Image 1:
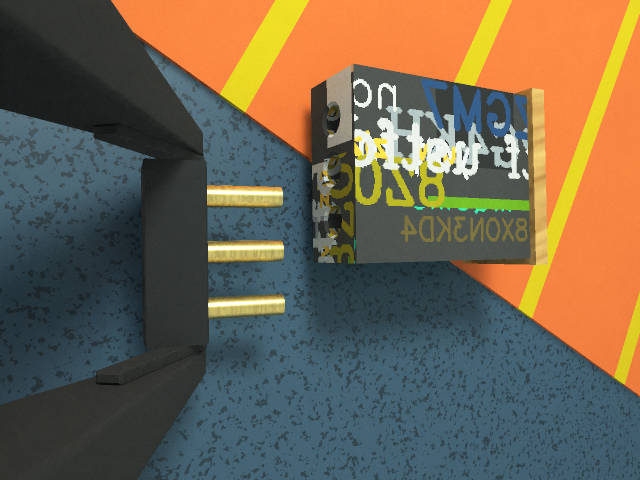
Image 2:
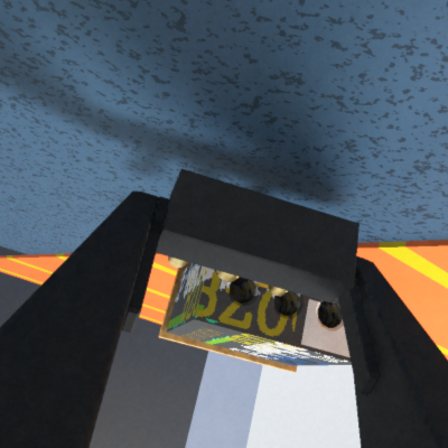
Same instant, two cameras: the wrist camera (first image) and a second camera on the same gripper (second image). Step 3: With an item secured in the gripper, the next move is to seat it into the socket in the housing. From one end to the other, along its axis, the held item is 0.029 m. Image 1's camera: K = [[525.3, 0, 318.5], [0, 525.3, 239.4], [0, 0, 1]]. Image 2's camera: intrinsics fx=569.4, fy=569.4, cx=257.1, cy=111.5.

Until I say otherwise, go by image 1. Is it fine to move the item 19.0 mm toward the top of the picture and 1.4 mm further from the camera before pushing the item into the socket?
No. Tilt the item's back end 8° nearer to the camera, pivoting on its leading end. Then make that move, and slide it straight in.
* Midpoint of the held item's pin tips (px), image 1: (281, 250)
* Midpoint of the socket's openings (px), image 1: (331, 169)
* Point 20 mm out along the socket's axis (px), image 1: (252, 164)
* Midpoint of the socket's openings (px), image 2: (287, 301)
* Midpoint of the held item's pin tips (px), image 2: (228, 271)
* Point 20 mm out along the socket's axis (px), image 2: (315, 291)
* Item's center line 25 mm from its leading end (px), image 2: (260, 234)
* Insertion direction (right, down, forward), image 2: [-0.26, 0.40, 0.88]
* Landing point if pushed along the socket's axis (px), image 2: (216, 279)
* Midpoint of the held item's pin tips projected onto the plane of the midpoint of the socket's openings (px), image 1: (332, 250)
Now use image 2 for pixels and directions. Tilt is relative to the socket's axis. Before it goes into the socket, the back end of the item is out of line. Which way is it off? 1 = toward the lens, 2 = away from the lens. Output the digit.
2
